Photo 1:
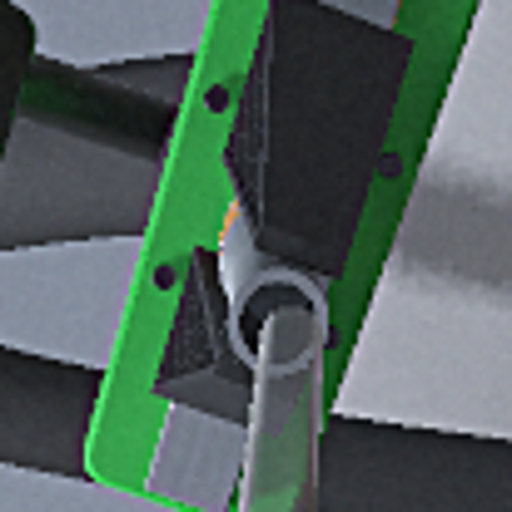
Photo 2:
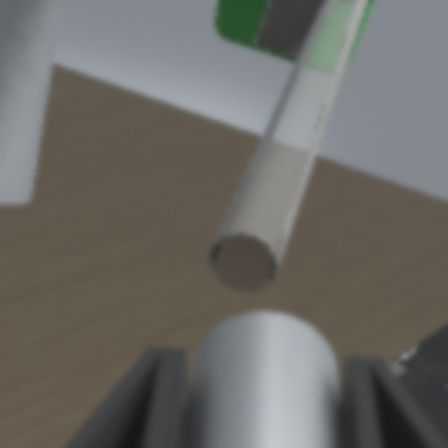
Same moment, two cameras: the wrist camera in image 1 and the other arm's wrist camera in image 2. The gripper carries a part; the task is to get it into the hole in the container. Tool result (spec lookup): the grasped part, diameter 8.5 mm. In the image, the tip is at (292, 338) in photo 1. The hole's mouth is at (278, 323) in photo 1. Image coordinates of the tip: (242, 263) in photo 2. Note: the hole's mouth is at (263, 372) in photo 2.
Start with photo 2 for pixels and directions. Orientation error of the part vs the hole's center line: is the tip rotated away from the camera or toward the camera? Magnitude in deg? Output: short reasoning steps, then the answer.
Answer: Tip at (242, 263)
50 mm back along its center line: (301, 113)
If it were straight, that would be at (252, 106)
The difference has a component of 2.0 px away from the camera
At about 5.81 px/mm, that's 2.0 / 5.81 = 0.3 mm
Its tail end leans asin(0.3 / 50) = 0° that way
Answer: 0°
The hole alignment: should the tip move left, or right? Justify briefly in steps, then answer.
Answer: Tip at (242, 263), hole at (263, 372)
Gap along the axis ≈ 23.5 mm
Pushed straight in, it lands at (235, 377)
Its miss has a component of 28.0 px left
Scale that way ≈ 9.63 px/mm
Offset = 28.0 / 9.63 = 2.9 mm
Answer: Right
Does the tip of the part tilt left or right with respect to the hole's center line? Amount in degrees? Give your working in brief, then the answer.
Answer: Tip at (242, 263)
50 mm back along its center line: (301, 113)
If it were straight, that would be at (252, 106)
The difference has a component of 49.3 px right
At about 6.24 px/mm, that's 49.3 / 6.24 = 7.9 mm
Its tail end leans asin(7.9 / 50) = 9° that way, so its tip points left
Answer: Left, 9°
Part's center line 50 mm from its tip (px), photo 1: (278, 501)
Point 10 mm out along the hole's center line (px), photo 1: (278, 337)
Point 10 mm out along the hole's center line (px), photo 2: (265, 320)
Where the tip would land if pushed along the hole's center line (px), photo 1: (289, 305)
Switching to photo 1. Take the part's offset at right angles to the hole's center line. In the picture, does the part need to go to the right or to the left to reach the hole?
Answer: It needs to go to the left.
